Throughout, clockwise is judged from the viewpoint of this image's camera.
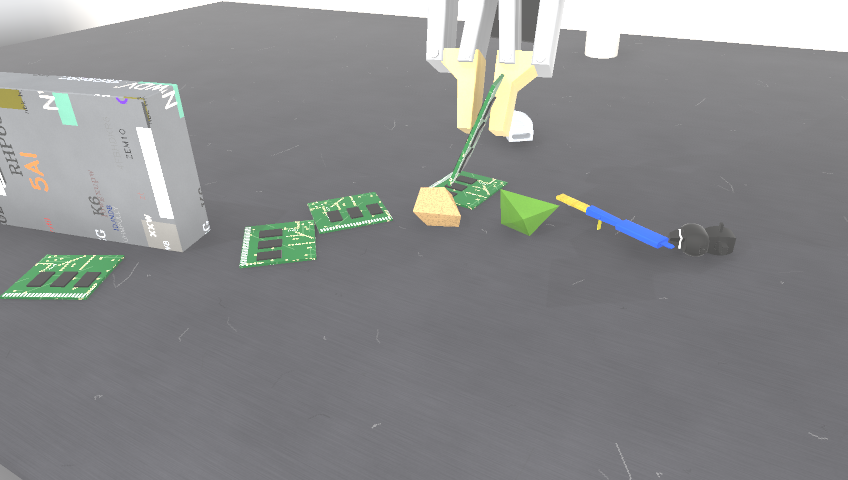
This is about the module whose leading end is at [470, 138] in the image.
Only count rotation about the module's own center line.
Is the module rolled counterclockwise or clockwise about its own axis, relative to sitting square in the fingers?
clockwise
